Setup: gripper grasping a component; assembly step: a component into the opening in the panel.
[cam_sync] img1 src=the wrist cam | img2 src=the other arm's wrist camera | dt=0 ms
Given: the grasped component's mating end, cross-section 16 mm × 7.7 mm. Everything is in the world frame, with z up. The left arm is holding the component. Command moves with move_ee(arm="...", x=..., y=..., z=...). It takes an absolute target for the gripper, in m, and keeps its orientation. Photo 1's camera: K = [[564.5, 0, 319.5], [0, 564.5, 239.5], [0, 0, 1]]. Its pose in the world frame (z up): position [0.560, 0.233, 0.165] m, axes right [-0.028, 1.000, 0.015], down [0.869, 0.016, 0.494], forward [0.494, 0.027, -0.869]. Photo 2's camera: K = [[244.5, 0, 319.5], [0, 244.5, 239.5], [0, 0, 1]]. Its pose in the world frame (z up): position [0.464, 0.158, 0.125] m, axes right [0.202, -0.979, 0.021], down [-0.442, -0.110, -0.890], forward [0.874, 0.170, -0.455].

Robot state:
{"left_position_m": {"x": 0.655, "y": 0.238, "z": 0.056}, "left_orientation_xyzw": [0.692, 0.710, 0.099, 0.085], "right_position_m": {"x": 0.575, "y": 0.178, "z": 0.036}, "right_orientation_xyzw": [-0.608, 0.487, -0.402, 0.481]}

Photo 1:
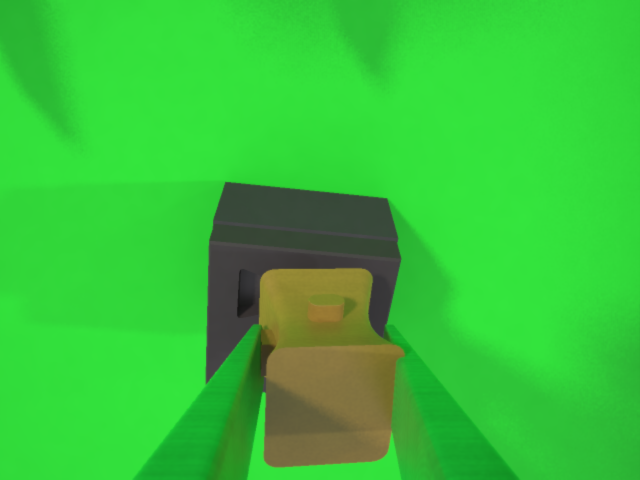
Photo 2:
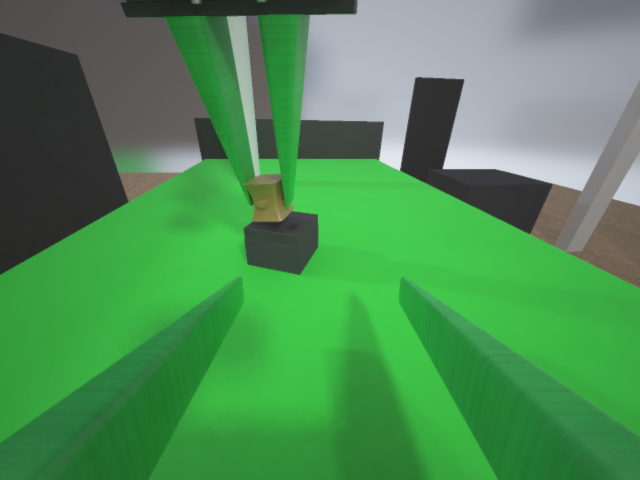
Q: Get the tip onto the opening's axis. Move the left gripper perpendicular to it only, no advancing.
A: move_ee(arm="left", x=0.653, y=0.222, z=0.056)

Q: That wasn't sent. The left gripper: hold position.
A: move_ee(arm="left", x=0.655, y=0.238, z=0.056)
